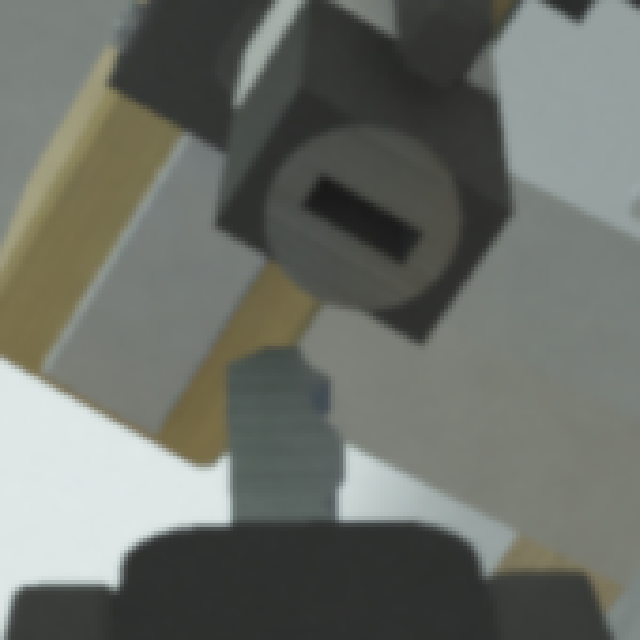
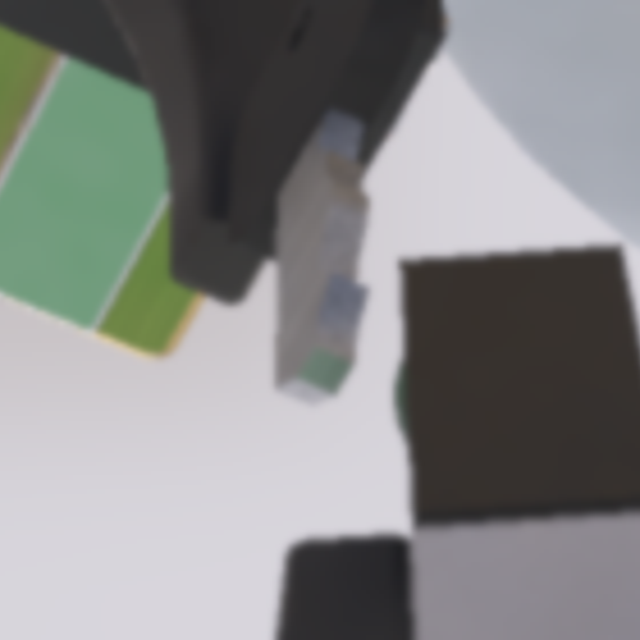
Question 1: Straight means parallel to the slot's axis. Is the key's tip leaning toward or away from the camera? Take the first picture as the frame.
It's leaning toward the camera.
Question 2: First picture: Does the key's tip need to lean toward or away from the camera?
It needs to lean away from the camera.
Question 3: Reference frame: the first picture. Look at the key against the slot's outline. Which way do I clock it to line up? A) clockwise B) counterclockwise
A
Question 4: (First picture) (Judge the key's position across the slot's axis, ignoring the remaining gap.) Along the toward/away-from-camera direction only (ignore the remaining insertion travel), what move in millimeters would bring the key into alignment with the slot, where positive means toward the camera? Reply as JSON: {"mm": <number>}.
{"mm": 9.9}
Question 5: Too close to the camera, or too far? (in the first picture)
Too far.
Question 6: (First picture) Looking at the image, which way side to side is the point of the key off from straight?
Left
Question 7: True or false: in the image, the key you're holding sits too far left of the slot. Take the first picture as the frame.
True
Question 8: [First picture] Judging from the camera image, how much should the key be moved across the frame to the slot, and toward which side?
5.3 mm toward the right
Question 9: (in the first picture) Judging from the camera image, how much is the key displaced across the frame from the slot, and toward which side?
5.3 mm toward the left
